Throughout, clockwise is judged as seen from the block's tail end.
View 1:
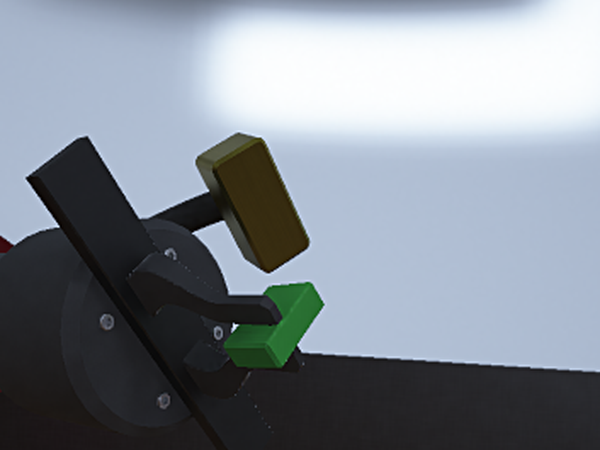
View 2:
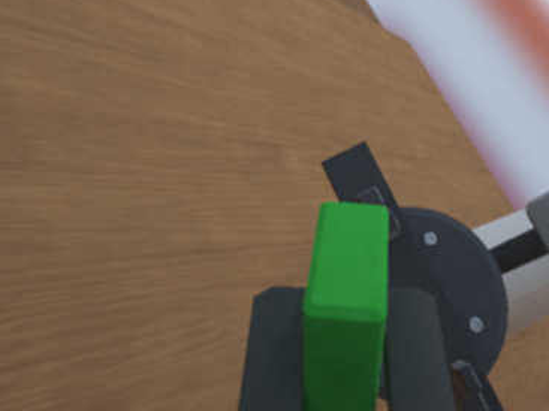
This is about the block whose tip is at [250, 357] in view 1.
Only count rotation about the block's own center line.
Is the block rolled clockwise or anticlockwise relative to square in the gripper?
clockwise
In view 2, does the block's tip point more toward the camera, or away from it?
away
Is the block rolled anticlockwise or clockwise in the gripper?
clockwise
